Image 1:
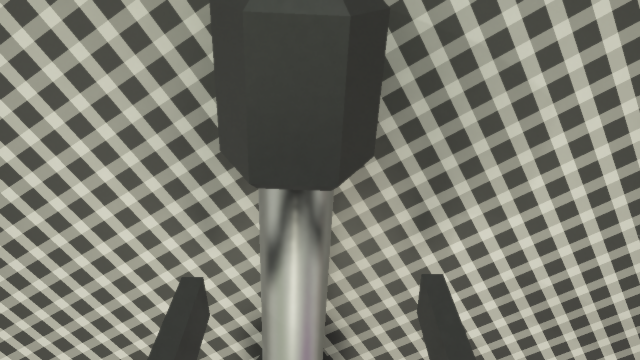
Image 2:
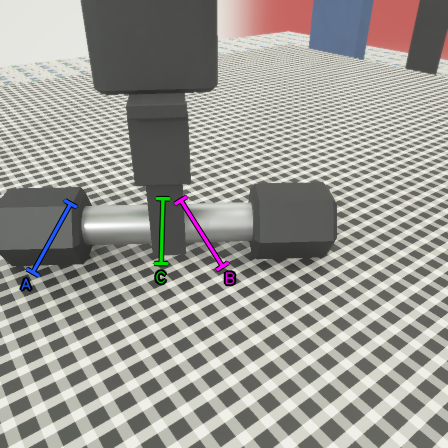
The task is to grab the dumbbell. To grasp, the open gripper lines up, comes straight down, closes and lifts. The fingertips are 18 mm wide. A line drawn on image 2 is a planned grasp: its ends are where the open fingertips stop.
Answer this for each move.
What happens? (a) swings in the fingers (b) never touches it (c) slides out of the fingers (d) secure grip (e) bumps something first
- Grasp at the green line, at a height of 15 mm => d
